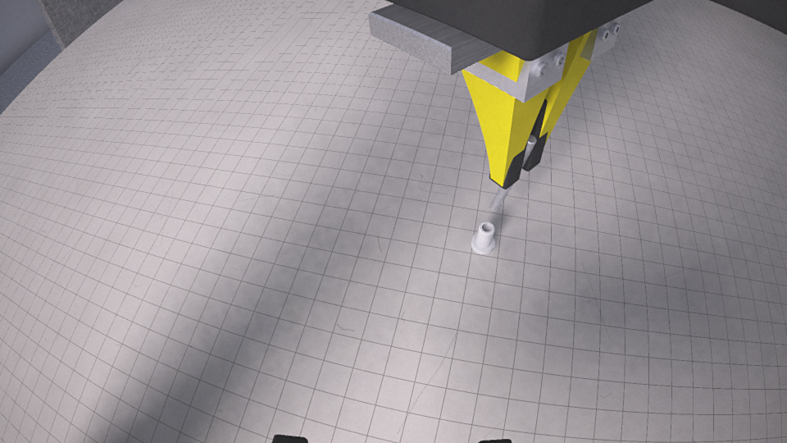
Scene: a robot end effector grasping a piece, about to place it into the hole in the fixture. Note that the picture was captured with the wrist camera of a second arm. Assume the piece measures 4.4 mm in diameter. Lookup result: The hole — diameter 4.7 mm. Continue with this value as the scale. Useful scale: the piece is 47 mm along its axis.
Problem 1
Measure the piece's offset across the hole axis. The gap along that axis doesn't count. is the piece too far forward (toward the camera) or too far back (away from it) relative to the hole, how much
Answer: too far back, 3 mm
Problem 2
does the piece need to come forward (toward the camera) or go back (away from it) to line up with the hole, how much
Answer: forward, 3 mm
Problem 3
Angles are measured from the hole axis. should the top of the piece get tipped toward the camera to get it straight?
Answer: no
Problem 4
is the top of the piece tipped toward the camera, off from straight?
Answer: yes
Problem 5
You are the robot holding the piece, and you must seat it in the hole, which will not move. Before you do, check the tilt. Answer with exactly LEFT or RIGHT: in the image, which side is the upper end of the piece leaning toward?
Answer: RIGHT
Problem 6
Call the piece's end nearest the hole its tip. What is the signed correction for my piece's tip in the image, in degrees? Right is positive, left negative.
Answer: 8°
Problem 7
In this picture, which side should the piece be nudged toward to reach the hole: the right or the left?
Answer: It should be nudged toward the left.
